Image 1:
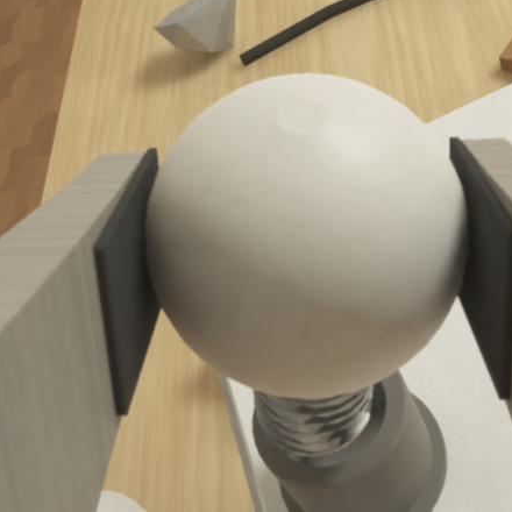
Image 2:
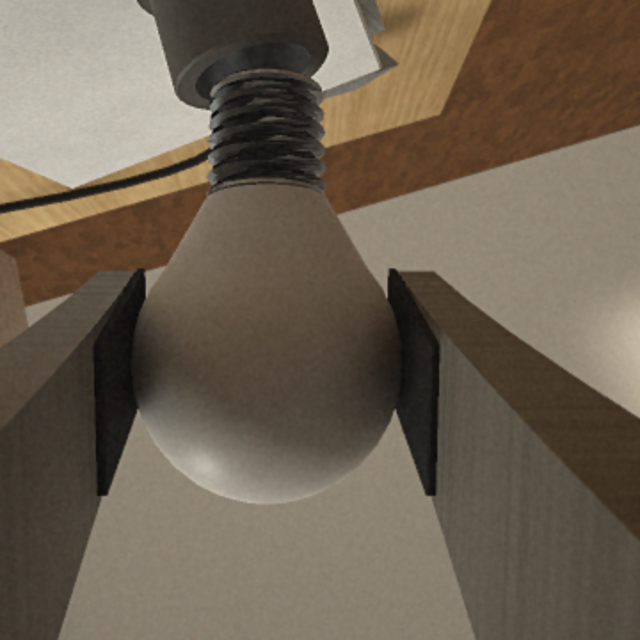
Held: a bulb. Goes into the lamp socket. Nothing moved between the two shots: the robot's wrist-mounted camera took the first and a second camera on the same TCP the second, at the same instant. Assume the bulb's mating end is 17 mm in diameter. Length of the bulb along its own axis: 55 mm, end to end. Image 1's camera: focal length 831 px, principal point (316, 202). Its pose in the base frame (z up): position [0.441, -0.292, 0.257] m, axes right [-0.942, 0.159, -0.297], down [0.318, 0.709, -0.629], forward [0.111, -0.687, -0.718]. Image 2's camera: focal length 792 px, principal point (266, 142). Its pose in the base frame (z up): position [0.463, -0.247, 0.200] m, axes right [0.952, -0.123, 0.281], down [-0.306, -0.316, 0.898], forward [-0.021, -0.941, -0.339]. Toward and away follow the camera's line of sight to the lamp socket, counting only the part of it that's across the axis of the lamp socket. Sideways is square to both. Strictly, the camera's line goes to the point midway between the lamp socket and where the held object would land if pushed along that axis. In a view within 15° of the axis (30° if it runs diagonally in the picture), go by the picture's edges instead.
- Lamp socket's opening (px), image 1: (327, 408)
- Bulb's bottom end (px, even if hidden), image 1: (313, 404)
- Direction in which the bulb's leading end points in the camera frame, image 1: [0.02, 0.67, 0.74]
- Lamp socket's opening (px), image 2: (253, 73)
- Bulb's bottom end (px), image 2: (266, 90)
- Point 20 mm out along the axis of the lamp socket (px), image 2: (292, 197)
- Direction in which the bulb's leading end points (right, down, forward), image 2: [0.00, -0.94, 0.35]
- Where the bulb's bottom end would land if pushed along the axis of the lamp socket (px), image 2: (259, 69)
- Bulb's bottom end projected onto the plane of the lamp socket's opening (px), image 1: (321, 415)

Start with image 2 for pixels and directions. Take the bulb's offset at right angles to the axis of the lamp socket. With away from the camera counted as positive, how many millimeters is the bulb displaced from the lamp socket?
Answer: -0.9 mm

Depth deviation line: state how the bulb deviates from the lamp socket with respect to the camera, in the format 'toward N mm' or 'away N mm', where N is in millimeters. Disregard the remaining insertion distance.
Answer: toward 0.9 mm

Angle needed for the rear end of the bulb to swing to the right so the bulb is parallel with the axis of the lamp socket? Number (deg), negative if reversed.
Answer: 16

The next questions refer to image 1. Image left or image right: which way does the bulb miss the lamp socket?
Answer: Image left
